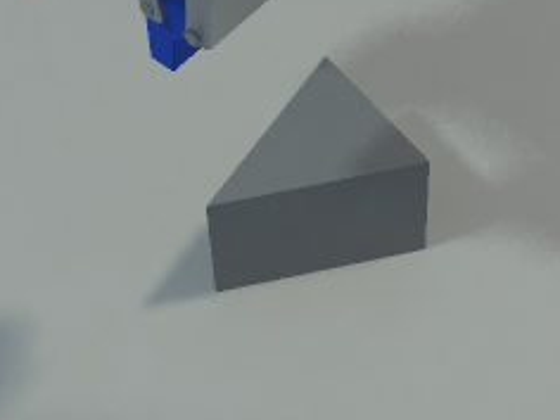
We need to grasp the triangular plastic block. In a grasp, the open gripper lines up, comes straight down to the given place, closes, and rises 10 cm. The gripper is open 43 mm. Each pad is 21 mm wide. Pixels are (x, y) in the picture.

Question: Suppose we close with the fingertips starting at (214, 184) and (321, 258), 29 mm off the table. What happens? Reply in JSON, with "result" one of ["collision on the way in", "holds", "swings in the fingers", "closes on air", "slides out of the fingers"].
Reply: {"result": "holds"}
